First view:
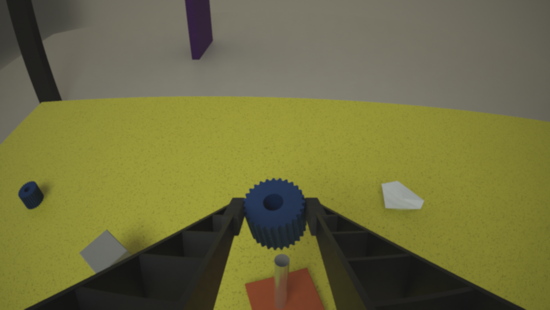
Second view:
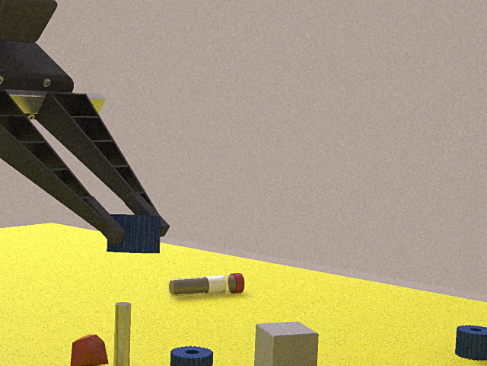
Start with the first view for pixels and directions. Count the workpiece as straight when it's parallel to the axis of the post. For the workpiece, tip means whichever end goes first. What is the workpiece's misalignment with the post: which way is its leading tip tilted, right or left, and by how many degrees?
Right, 7 degrees
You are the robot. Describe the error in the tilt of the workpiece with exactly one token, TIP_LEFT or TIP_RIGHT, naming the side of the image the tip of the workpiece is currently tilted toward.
TIP_RIGHT
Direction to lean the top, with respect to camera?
Away from the camera.
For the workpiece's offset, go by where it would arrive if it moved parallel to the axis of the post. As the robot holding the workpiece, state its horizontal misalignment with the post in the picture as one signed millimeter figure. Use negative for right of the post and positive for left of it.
+2.3 mm
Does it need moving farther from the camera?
No.
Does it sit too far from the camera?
Yes.
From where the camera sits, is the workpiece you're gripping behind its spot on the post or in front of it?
Behind
